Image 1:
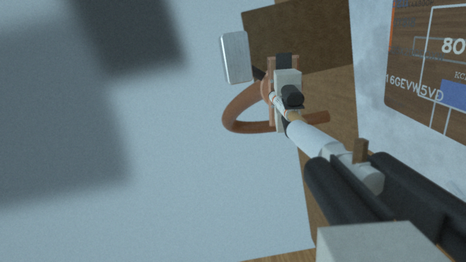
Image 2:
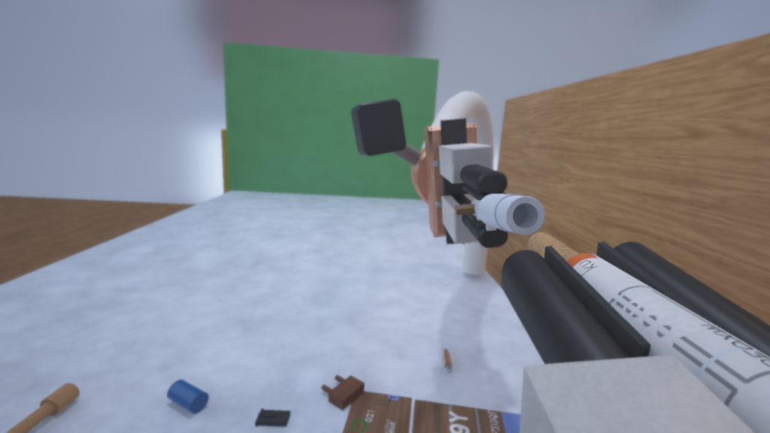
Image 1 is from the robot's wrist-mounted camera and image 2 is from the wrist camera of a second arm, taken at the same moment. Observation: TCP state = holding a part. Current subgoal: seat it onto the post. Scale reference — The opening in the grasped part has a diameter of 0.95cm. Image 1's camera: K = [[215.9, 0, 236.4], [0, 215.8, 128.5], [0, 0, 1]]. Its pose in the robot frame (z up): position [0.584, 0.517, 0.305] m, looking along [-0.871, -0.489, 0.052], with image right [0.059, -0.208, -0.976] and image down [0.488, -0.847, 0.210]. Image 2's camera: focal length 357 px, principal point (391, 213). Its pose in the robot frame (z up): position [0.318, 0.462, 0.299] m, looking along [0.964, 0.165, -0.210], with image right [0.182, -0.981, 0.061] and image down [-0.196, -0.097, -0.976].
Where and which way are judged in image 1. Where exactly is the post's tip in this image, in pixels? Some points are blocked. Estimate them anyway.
(302, 125)

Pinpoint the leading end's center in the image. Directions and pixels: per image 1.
(296, 129)

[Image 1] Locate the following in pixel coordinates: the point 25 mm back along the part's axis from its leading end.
(314, 143)

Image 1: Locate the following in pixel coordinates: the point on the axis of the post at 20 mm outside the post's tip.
(312, 135)

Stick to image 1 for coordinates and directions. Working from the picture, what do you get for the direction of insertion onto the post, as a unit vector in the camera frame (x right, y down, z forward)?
[-0.02, -0.32, 0.95]

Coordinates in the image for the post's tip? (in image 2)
(537, 242)

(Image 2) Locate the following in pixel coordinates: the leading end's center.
(525, 215)

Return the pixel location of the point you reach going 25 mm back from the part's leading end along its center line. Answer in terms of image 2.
(504, 211)

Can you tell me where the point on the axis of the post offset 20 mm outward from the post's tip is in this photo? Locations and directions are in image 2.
(517, 228)

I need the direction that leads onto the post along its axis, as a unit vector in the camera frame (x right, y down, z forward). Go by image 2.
[0.00, 0.21, -0.98]

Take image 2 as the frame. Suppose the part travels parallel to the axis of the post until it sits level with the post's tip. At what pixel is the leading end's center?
(535, 222)

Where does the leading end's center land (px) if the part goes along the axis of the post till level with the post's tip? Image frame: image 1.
(292, 125)

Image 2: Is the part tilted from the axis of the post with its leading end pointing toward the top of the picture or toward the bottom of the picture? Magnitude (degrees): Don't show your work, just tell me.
9.0° up

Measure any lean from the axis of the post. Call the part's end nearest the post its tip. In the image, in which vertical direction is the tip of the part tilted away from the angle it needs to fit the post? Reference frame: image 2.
Up

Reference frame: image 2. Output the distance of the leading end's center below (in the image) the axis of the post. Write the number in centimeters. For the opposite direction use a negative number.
-0.75

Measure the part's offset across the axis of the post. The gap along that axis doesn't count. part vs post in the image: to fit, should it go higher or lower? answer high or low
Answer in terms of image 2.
low
